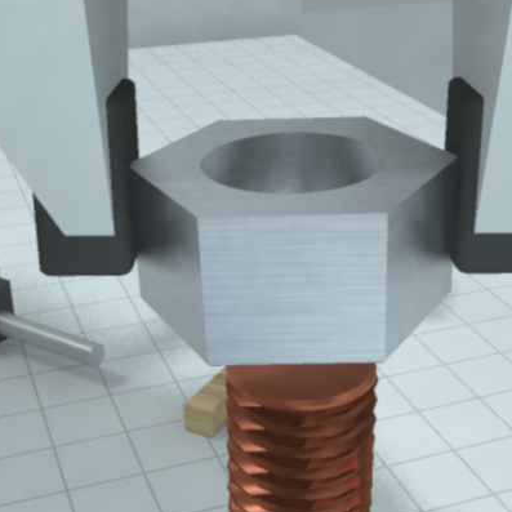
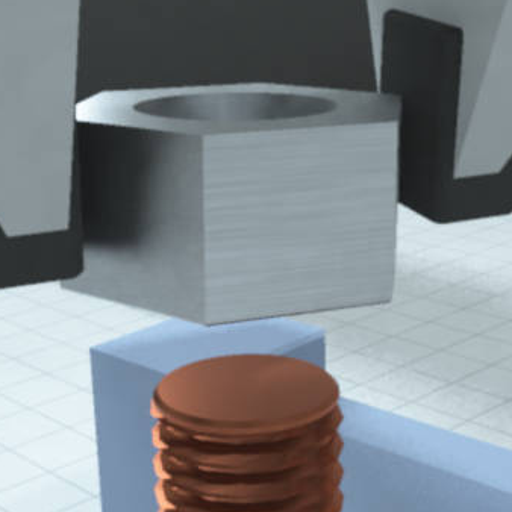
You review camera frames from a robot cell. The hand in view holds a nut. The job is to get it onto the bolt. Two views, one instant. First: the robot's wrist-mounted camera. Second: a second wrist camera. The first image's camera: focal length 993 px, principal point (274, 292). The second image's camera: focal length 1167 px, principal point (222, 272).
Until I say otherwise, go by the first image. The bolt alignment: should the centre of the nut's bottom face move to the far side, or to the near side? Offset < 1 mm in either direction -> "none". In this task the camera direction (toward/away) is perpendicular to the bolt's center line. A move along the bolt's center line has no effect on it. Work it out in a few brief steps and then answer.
The first image: lower end at (295, 296), bolt at (301, 361)
The second image: lower end at (237, 270), bolt at (245, 385)
Let g be the gap along the axis, d the offset away from the first image's camera, and s the offset to the right in the first image
s ≈ -0.8 mm
In the first image it looks 7.7 mm out along the axis: 0.86 g + 0.51 d = 7.7
In the second image it looks 11.7 mm out along the axis: 0.93 g - 0.35 d - 0.13 s = 11.7
Solving: g = 11.1 mm, d = -3.6 mm
So: far side
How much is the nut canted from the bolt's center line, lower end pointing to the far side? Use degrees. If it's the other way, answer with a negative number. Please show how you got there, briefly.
If it were straight, the nut would be seen about 63° from end-on
It's seen about 63° from end-on
Its top leans 63 - 63 = 0°
So: 0
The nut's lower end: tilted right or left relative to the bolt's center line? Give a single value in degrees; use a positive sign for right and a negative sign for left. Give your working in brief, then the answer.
Lower end at (295, 296)
10 mm back along its center line: (293, 218)
If it were straight, that would be at (296, 218)
The difference has a component of 2.6 px left
At about 8.72 px/mm, that's 2.6 / 8.72 = 0.3 mm
Its top leans asin(0.3 / 10) = 2° that way, so its lower end points right
So: 2
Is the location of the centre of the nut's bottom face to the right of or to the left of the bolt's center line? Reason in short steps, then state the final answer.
Lower end at (295, 296), bolt at (301, 361)
Gap along the axis ≈ 11.1 mm
Pushed straight on, it lands at (294, 376)
Its miss has a component of 6.6 px left
Scale that way ≈ 7.95 px/mm
Offset = 6.6 / 7.95 = 0.8 mm
So: left
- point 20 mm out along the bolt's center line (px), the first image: (303, 215)
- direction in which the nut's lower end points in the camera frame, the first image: [0.03, 0.89, 0.45]
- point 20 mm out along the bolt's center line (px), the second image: (239, 194)
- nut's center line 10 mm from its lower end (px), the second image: (236, 175)
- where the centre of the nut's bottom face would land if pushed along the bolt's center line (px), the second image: (240, 371)
